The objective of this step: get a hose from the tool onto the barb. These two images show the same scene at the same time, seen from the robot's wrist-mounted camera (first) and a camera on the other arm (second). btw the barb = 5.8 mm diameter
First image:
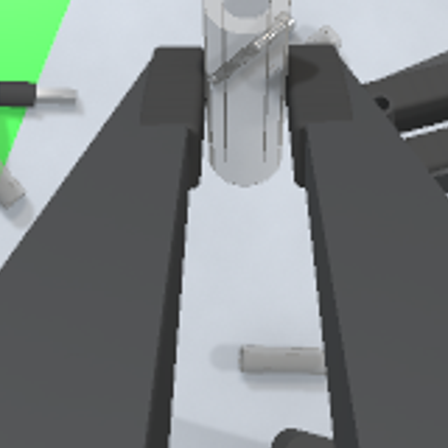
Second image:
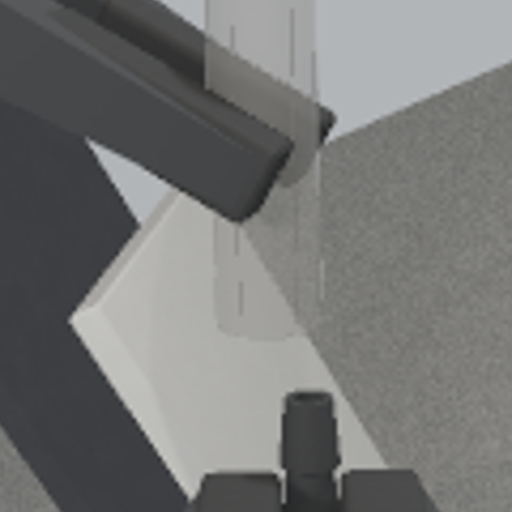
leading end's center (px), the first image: (244, 156)
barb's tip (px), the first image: (380, 104)
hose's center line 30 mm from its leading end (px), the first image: (246, 29)
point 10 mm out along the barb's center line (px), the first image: (386, 65)
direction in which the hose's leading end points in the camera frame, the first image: [0.00, 0.68, 0.74]
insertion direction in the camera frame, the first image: [0.02, 0.68, 0.73]
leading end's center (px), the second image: (269, 324)
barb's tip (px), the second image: (308, 397)
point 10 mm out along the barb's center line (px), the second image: (306, 292)
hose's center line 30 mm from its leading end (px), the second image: (261, 43)
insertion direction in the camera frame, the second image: [0.02, 0.95, 0.31]
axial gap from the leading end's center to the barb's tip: 0.2 mm
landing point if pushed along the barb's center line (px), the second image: (269, 326)
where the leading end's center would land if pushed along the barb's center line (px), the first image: (244, 157)

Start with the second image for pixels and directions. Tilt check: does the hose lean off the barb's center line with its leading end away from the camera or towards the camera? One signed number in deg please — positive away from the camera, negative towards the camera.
1

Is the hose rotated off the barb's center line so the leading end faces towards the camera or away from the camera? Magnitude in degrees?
away, 1°

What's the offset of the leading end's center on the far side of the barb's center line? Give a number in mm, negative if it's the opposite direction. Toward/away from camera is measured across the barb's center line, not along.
23.9

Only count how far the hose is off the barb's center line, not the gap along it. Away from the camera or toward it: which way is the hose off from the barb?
away

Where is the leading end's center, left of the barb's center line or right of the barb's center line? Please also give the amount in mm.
left, 3.7 mm

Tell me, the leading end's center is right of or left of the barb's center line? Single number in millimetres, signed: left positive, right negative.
3.7

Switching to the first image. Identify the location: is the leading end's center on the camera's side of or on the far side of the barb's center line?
camera's side
